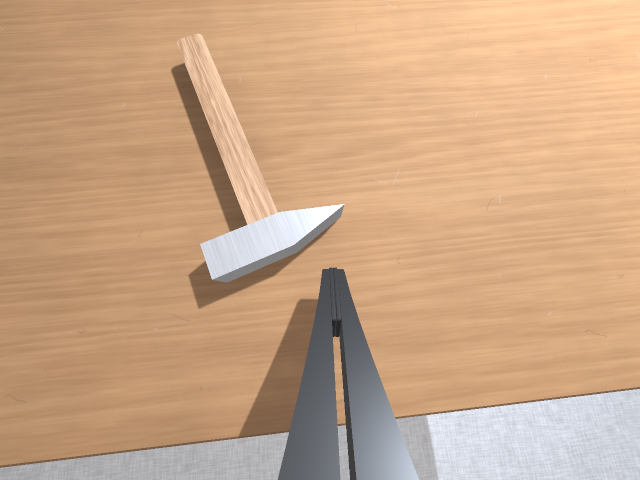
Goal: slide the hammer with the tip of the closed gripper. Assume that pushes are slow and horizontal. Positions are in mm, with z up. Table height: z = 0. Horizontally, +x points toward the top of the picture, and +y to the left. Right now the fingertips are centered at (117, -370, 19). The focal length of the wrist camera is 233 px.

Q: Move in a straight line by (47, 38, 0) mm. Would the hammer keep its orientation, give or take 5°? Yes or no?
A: No

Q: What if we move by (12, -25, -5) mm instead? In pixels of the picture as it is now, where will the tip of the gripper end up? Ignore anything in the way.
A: (369, 259)

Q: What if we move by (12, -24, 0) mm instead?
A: (369, 257)

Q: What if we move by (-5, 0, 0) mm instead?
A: (332, 284)
